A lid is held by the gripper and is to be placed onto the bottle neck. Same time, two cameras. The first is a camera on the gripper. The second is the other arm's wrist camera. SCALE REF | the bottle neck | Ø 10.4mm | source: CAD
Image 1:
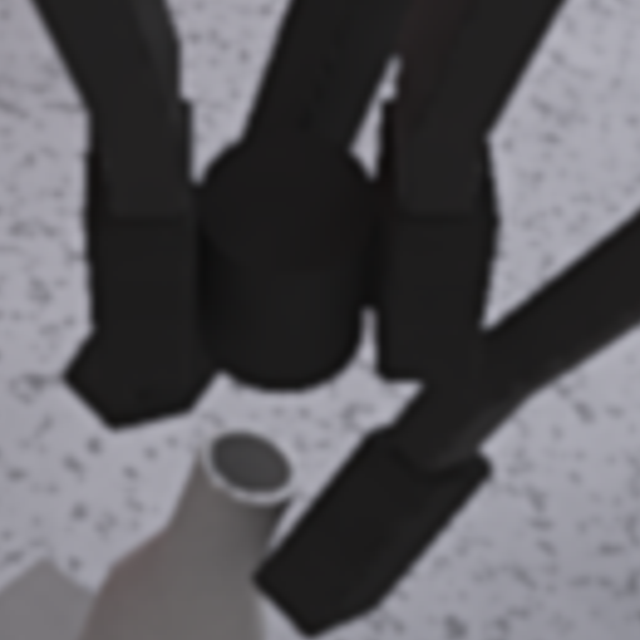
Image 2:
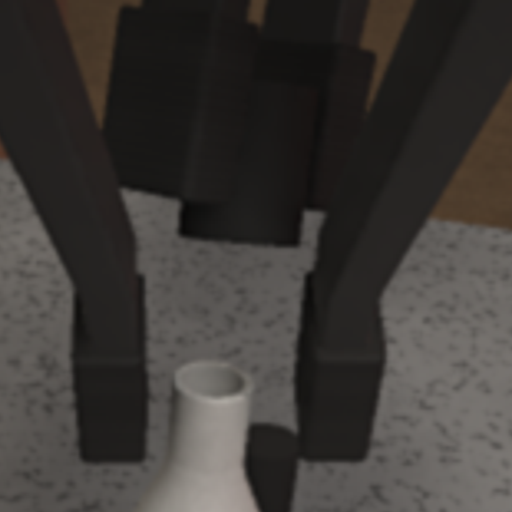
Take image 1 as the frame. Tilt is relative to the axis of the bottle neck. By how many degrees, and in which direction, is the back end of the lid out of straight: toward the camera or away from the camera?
19°, toward the camera
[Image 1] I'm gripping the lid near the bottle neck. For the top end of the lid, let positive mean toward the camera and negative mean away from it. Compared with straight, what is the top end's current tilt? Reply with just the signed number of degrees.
19
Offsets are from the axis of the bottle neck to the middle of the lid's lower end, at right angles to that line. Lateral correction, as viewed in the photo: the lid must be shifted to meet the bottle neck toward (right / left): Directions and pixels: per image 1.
Right
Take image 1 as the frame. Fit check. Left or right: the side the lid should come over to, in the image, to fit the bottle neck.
Right
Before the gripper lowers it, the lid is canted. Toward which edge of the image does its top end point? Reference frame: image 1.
Left
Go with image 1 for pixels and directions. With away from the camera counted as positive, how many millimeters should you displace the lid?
1.5 mm
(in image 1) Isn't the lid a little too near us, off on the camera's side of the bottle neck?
Yes
